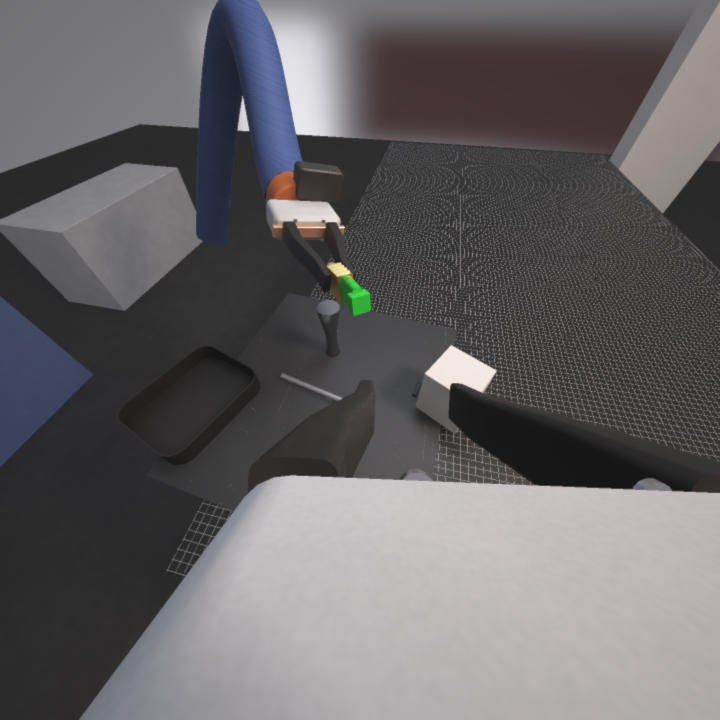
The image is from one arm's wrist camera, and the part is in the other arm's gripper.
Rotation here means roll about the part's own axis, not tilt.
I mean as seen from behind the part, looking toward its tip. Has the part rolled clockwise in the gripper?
yes
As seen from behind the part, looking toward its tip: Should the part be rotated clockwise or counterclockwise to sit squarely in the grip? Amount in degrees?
counterclockwise, 11°
